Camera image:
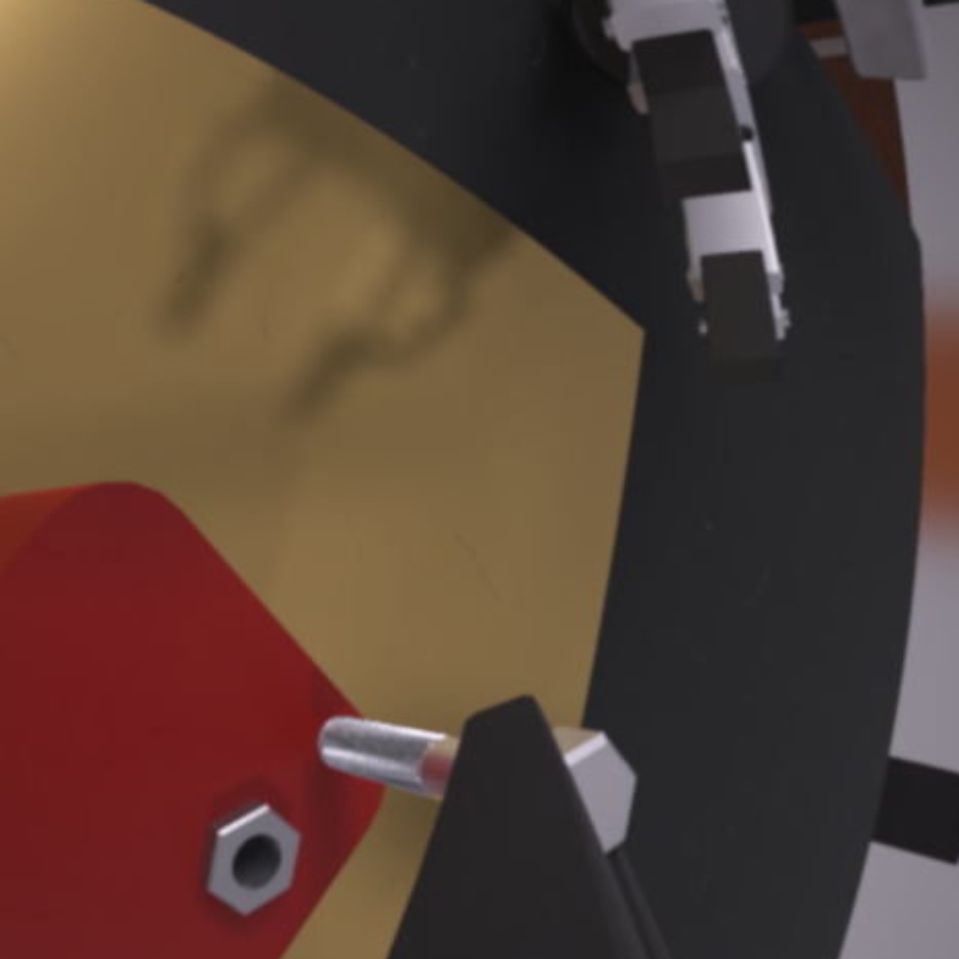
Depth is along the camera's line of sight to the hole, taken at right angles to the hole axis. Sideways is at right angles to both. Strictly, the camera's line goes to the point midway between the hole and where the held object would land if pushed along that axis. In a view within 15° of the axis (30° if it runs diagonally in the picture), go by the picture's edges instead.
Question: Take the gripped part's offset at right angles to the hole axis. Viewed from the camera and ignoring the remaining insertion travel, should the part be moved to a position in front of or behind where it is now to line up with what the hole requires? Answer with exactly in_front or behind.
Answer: in_front
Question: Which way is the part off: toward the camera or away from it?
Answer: Away from the camera, 4.0 mm.
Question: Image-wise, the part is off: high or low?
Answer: High
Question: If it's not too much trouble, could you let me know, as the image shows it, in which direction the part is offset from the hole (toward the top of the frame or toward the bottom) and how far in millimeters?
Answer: Toward the top of the frame, 21.3 mm
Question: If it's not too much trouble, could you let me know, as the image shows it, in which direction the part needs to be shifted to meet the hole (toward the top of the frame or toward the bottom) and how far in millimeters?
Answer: Toward the bottom of the frame, 21.3 mm
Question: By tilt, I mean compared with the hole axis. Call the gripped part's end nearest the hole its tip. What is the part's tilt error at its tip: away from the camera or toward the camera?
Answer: The tip is off by 12.4° away from the camera.
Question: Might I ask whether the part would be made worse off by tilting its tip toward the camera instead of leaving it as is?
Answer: No
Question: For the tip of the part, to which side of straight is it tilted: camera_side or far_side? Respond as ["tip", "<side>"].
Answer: ["tip", "far_side"]
